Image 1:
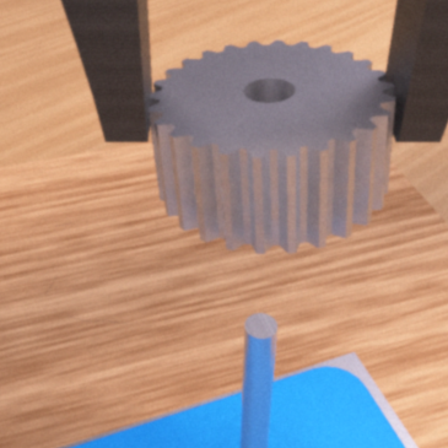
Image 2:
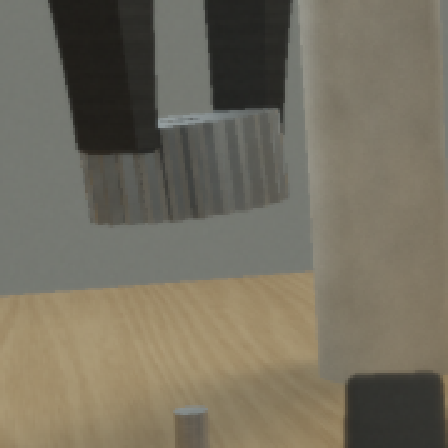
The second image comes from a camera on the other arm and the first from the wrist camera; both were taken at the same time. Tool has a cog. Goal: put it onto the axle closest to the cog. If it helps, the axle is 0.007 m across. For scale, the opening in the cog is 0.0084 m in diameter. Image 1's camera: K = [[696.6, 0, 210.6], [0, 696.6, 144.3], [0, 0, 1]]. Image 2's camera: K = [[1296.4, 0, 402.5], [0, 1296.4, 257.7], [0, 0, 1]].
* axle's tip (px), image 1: (261, 325)
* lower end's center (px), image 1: (271, 178)
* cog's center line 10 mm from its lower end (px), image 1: (270, 130)
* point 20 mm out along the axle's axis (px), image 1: (265, 257)
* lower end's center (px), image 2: (191, 207)
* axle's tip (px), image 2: (190, 410)
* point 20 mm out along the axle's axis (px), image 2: (184, 314)
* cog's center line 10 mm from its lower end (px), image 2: (184, 158)
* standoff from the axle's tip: 41.7 mm
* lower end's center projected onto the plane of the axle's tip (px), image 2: (203, 411)
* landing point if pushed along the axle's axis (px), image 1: (261, 337)
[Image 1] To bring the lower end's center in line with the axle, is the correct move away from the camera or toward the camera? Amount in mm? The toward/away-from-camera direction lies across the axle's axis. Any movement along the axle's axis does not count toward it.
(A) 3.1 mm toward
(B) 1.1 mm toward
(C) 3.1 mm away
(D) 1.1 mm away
C
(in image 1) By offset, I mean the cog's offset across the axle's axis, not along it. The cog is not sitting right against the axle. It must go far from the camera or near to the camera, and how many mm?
Far from the camera, by 3.1 mm.
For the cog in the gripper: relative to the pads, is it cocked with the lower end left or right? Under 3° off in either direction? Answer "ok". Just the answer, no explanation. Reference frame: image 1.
right
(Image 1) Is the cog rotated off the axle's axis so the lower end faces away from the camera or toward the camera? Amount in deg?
2.2° toward
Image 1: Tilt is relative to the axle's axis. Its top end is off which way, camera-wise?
Away from the camera.
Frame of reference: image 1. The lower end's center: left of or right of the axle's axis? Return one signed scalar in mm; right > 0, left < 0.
0.3
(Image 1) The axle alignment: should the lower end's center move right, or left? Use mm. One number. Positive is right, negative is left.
-0.3
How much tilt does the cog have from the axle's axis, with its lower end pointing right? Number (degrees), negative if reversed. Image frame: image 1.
4.2
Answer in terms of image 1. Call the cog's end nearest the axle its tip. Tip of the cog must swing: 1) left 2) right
1
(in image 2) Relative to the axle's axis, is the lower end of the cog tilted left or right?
right
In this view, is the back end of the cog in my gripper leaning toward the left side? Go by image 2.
Yes
